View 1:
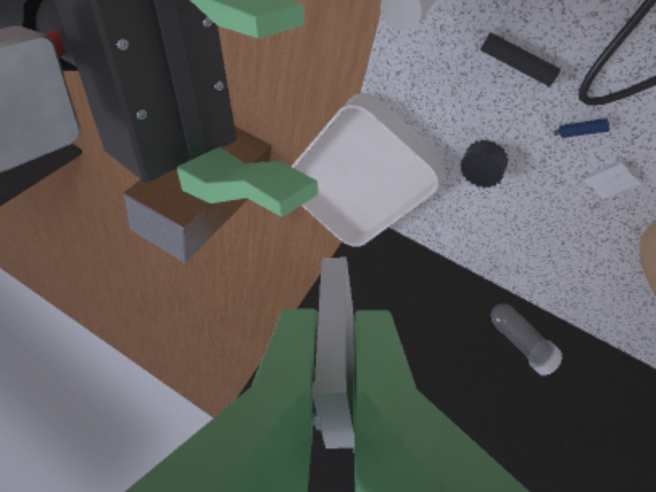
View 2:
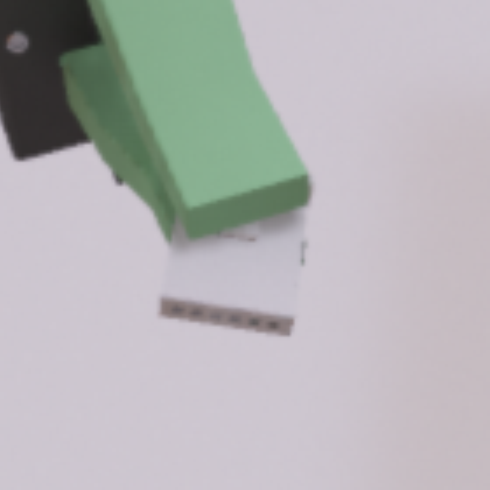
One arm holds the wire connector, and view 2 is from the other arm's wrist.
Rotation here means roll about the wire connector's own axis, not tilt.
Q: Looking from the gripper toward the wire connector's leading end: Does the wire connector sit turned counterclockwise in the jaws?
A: Yes

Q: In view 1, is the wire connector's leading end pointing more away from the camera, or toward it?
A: Away

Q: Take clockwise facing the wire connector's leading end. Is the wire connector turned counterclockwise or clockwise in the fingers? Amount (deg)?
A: 6° clockwise

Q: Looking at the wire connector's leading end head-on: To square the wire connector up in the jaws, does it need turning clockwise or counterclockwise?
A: Counterclockwise

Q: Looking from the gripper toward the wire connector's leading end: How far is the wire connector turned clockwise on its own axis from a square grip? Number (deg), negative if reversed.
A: -6
